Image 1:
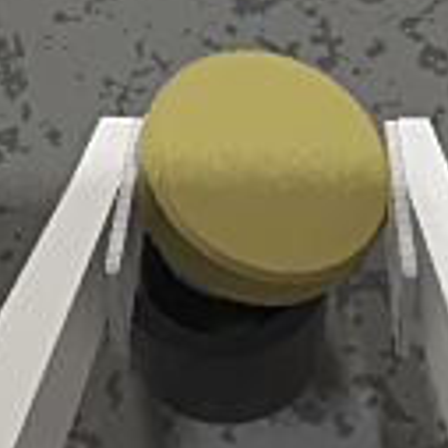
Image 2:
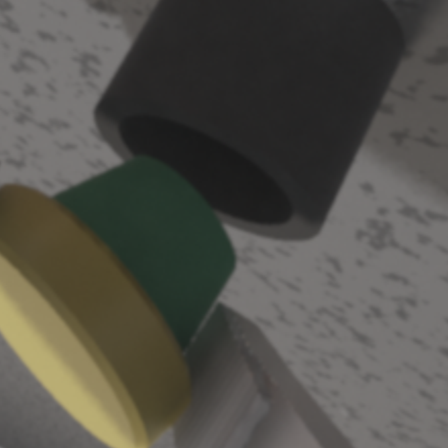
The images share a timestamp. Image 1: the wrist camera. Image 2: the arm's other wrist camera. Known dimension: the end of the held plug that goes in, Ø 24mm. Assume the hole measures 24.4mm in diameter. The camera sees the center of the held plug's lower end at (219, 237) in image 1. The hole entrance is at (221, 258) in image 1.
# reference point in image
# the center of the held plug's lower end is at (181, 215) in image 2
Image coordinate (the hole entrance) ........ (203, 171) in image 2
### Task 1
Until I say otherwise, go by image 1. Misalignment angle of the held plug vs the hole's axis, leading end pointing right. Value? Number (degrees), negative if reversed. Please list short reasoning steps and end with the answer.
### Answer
Leading end at (219, 237)
20 mm back along its center line: (265, 171)
If it were straight, that would be at (213, 162)
The difference has a component of 50.8 px right
At about 7.78 px/mm, that's 50.8 / 7.78 = 6.5 mm
Its rear end leans asin(6.5 / 20) = 19° that way, so its leading end points left
Answer: -19

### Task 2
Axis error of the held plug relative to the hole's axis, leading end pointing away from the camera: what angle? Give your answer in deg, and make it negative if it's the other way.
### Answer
3
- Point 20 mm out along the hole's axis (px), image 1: (216, 188)
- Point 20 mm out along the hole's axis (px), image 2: (128, 311)
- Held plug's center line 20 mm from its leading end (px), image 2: (62, 321)
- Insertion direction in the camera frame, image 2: [0.50, -0.77, 0.39]
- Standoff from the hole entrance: 6.5 mm
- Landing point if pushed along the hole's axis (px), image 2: (204, 172)
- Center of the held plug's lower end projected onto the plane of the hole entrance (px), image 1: (220, 258)

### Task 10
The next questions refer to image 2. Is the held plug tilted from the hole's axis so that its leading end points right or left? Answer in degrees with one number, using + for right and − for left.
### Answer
19

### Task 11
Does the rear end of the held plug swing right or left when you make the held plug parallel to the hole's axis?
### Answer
Right

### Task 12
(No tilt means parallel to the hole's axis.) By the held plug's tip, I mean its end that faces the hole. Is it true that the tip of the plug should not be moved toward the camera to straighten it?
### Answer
No

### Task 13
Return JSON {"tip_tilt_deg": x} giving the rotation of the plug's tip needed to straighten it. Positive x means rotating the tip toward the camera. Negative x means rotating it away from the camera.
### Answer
{"tip_tilt_deg": 5}

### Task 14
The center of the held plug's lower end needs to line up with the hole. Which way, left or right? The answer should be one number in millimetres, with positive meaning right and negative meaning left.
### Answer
-0.2
